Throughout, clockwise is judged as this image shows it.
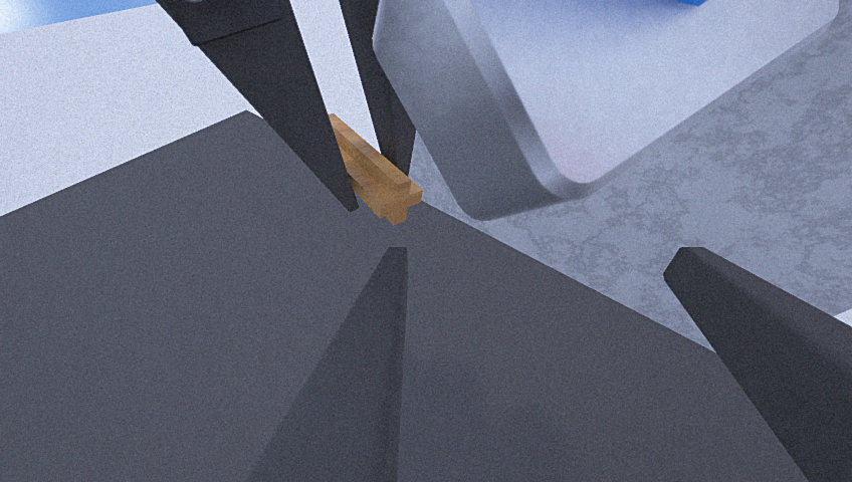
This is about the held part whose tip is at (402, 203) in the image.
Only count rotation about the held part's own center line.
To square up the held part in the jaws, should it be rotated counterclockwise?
Yes
